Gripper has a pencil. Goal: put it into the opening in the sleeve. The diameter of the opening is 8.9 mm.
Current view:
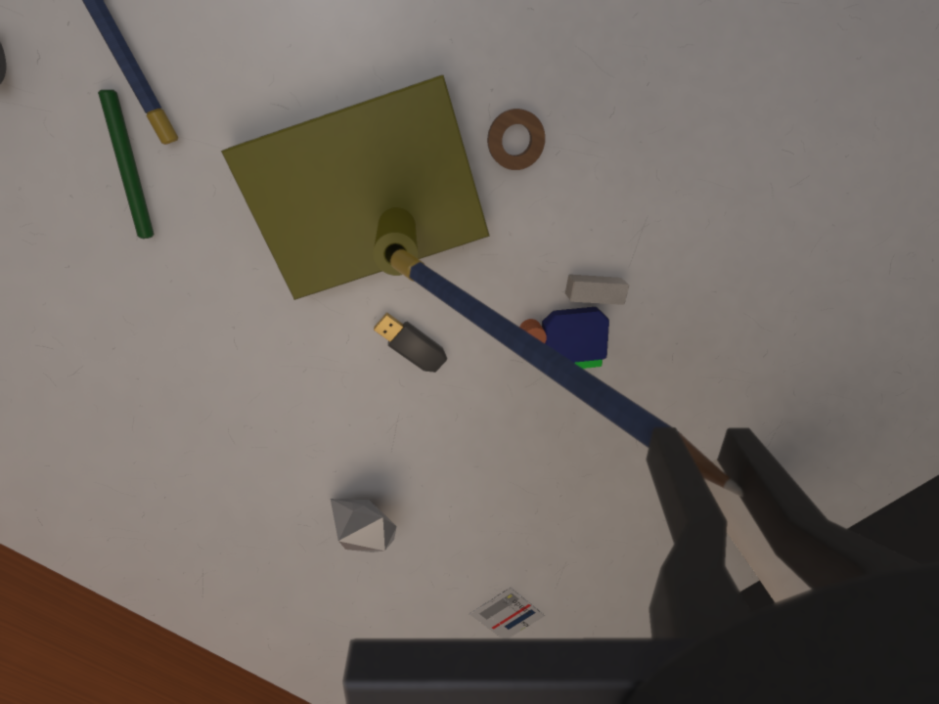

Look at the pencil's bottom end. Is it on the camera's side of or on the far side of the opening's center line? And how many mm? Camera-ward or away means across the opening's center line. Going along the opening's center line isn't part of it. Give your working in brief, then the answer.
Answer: Leading end at (398, 258), opening at (395, 254)
Gap along the axis ≈ 14.2 mm
Pushed straight in, it lands at (399, 248)
Its miss has a component of 6.2 px towards the camera
Scale that way ≈ 2.39 px/mm
Offset = 6.2 / 2.39 = 2.6 mm
Answer: camera's side, 2.6 mm
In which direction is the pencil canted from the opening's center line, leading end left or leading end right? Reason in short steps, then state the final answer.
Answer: Leading end at (398, 258)
50 mm back along its center line: (475, 311)
If it were straight, that would be at (397, 308)
The difference has a component of 79.5 px right
At about 3.22 px/mm, that's 79.5 / 3.22 = 24.7 mm
Its back end leans asin(24.7 / 50) = 30° that way, so its leading end points left
Answer: left
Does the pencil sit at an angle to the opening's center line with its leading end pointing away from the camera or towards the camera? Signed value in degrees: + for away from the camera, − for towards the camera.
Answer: -3
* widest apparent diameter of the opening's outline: 22 px
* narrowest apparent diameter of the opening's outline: 21 px
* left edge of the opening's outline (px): (384, 253)
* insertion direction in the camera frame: [-0.11, -0.45, 0.89]
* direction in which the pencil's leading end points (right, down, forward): [-0.58, -0.45, 0.68]
